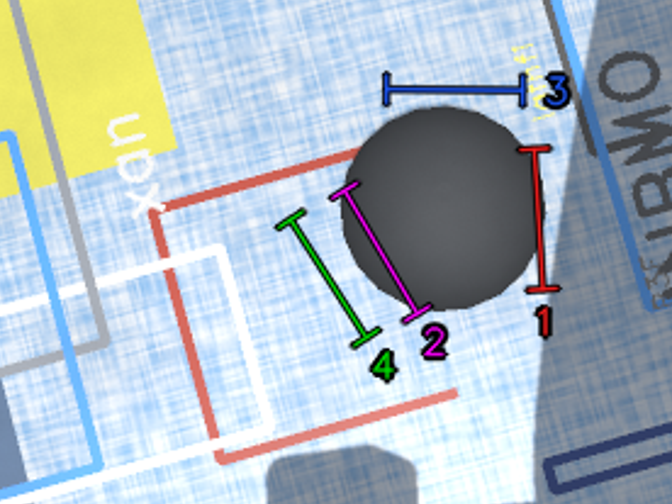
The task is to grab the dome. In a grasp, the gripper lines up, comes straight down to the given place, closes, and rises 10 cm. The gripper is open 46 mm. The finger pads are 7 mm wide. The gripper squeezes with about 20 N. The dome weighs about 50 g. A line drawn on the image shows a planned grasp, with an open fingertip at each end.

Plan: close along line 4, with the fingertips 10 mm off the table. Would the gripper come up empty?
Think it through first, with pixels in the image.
Open fingertips: (290, 219) and (366, 337)
Way in: clear.
Between the pads: nothing. They close 9 mm to the side of it.
Answer: Yes.
